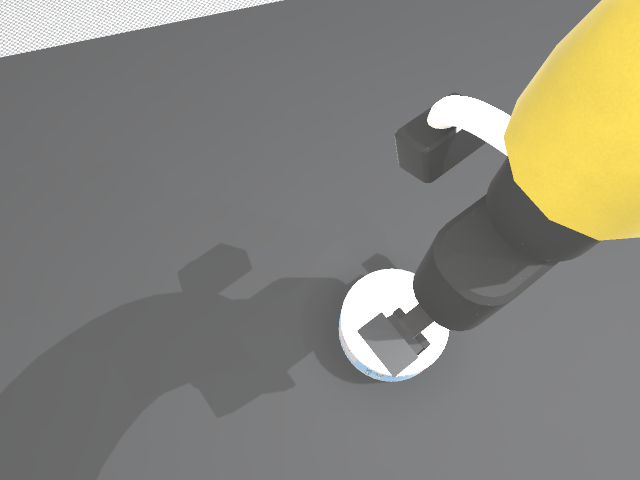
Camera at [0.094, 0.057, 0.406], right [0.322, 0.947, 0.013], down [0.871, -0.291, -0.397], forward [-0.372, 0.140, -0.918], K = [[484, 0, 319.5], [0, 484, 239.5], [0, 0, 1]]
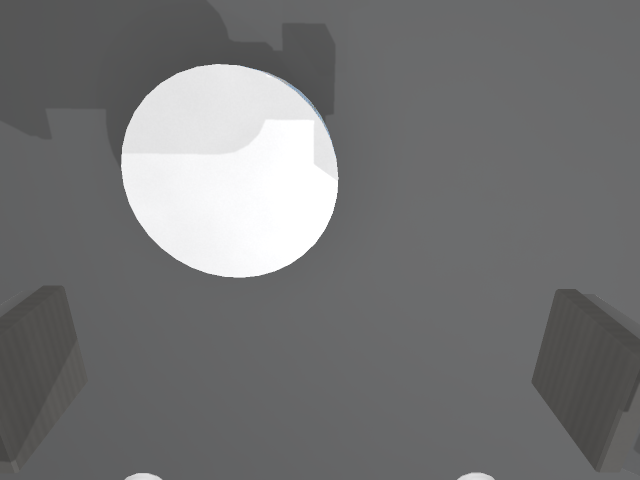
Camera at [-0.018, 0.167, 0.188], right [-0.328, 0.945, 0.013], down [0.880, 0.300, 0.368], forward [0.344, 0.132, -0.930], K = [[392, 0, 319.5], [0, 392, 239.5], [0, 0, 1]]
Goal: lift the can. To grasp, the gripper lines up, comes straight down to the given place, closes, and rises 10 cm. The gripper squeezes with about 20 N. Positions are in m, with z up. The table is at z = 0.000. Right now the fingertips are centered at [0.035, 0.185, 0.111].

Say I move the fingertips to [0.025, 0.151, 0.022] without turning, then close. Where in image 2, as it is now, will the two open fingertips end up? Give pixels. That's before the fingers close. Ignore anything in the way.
[116, 171] and [372, 174]

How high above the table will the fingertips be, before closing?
0.022 m

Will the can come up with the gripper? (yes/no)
yes

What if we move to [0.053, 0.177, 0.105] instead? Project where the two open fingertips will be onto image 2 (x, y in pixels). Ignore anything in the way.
[52, 371] and [468, 372]

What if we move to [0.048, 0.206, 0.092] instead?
[182, 352] and [547, 353]

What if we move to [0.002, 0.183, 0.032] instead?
[196, 147] and [473, 150]

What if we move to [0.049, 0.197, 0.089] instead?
[155, 341] and [513, 342]

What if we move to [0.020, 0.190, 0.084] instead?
[154, 244] and [532, 247]
